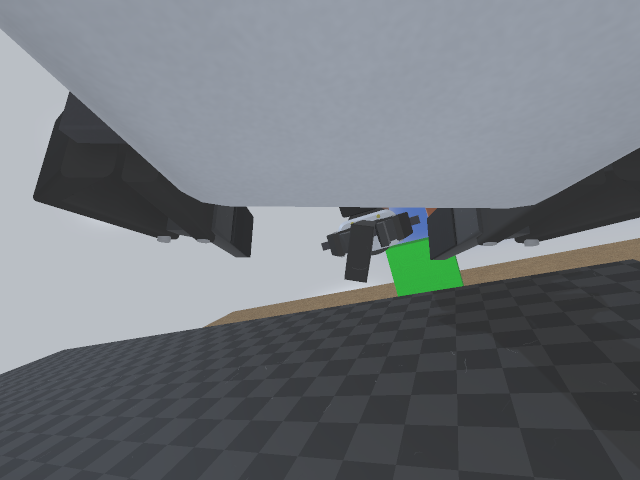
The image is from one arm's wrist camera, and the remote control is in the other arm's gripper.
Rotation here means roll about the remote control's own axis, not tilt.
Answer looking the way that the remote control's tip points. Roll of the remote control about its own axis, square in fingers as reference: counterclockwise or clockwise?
counterclockwise
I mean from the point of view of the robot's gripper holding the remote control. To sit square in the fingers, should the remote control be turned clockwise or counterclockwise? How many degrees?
clockwise, 24°
